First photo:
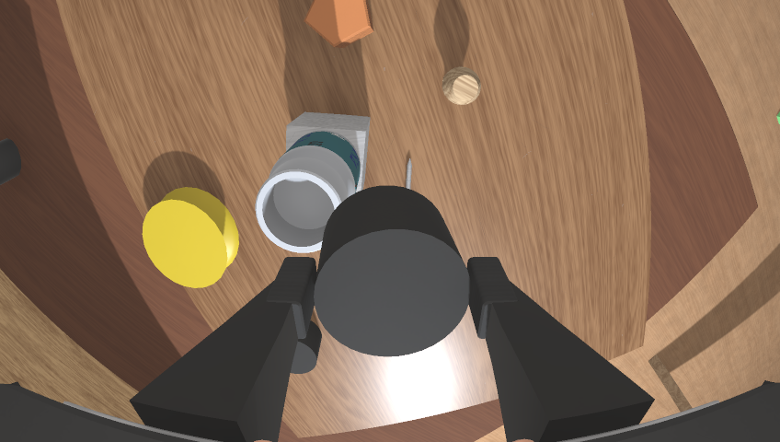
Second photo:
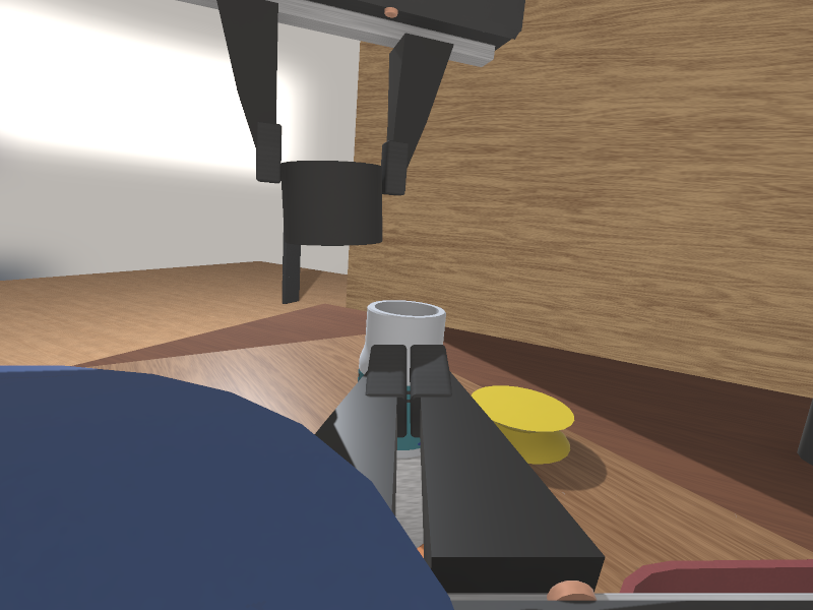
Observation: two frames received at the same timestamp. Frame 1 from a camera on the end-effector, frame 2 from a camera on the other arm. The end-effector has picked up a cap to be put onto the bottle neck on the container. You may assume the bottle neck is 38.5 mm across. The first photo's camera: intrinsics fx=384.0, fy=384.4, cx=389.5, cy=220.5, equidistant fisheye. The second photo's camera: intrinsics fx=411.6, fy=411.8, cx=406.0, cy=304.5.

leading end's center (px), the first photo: (385, 244)
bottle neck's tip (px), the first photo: (298, 213)
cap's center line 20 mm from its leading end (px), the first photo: (390, 276)
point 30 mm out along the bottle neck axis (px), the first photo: (279, 248)
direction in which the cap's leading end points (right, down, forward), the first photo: [-0.07, -0.42, 0.91]
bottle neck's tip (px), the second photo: (406, 308)
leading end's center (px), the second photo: (334, 241)
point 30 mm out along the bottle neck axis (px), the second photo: (412, 246)
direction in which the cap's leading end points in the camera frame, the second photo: [-0.01, 0.97, 0.23]
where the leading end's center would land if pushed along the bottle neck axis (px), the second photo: (331, 308)
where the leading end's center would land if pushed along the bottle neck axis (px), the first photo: (386, 209)

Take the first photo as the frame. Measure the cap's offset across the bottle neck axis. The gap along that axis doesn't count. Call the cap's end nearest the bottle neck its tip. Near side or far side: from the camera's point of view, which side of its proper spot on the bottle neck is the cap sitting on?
Near side

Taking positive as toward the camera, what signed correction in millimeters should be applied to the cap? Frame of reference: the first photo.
-13.1 mm

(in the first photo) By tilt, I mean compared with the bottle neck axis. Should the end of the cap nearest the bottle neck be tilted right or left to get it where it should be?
right

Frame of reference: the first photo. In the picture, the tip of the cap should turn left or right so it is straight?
right
